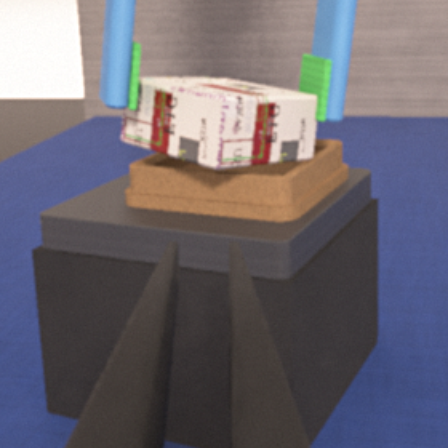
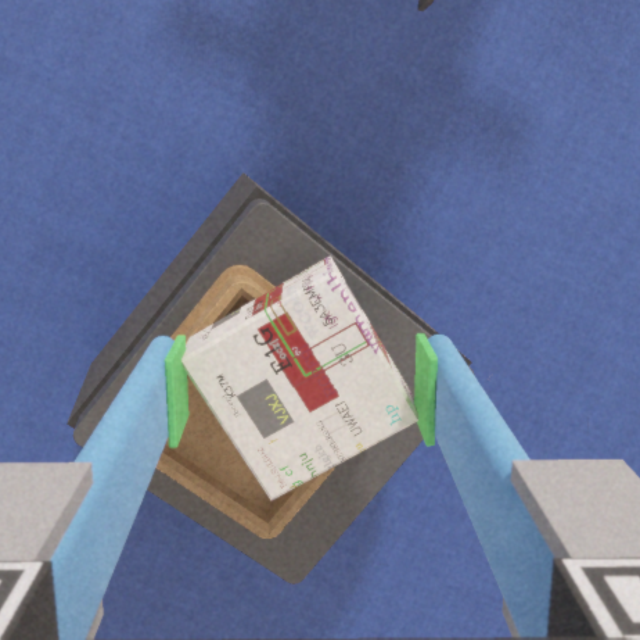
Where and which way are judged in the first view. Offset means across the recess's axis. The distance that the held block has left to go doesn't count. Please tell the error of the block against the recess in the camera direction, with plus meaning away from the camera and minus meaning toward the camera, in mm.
-19 mm

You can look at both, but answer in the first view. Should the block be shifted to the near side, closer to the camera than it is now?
No

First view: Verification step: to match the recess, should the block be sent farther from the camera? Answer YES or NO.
YES

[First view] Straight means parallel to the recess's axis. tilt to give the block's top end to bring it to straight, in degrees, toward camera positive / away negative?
+2°

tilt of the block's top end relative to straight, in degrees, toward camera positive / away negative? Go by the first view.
-2°

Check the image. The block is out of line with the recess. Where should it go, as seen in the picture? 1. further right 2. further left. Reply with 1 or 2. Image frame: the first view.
1

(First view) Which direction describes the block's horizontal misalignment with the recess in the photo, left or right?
Left

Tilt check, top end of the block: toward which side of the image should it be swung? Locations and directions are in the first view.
Left

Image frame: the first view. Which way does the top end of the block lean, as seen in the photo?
Right
